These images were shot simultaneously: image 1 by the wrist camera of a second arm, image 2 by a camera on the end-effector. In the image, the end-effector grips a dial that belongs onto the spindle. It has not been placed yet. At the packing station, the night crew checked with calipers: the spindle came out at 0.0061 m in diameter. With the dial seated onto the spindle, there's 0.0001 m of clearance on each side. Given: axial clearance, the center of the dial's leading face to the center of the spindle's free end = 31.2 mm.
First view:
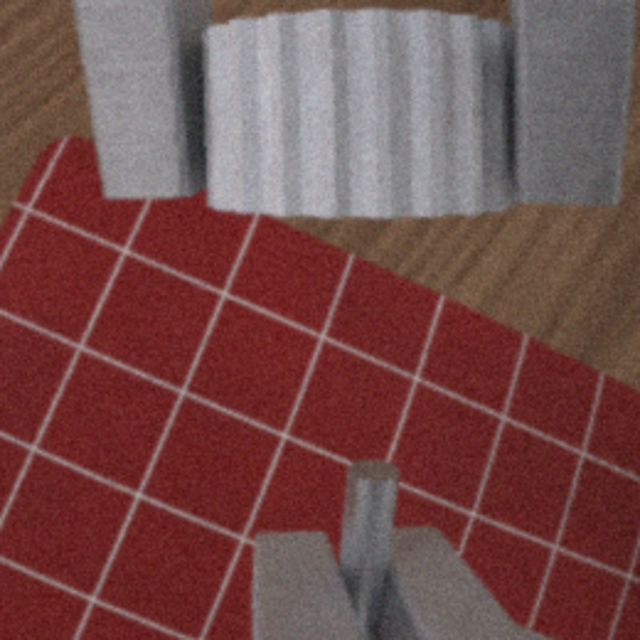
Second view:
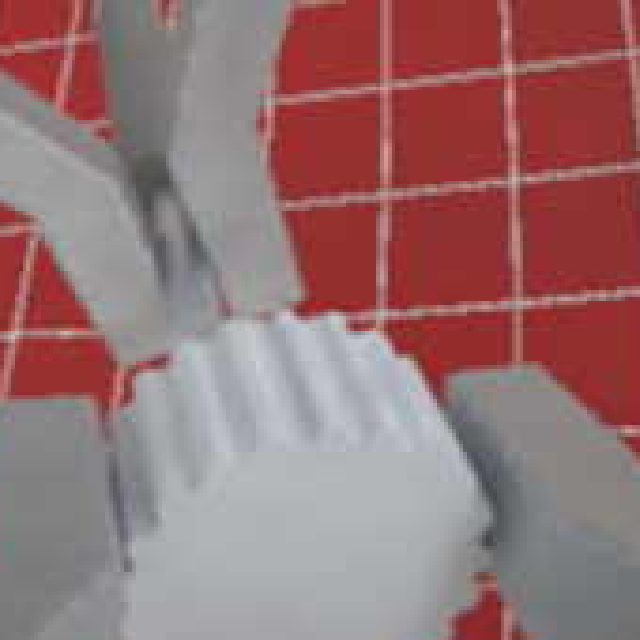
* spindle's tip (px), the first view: [373, 470]
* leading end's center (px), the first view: [361, 202]
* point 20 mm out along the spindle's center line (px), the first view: [387, 302]
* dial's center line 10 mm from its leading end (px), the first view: [359, 104]
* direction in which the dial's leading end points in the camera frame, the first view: [0.04, 0.98, 0.21]
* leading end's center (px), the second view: [266, 459]
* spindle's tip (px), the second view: [199, 330]
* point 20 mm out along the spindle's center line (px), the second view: [220, 430]
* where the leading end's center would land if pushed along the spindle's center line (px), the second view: [224, 296]
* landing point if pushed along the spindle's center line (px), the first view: [344, 482]

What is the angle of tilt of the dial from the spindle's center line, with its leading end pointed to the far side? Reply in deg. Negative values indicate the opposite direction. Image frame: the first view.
-1

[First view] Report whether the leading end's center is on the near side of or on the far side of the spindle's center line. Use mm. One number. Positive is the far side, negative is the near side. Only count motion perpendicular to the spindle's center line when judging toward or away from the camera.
-3.9

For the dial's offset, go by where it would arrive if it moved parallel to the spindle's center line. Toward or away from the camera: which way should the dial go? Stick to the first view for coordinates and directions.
Away from the camera

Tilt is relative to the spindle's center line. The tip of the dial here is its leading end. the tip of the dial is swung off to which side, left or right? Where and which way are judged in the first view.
right

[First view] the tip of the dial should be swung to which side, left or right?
left

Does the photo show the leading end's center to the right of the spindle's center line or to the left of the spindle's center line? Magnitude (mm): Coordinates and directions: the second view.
3.6 mm right
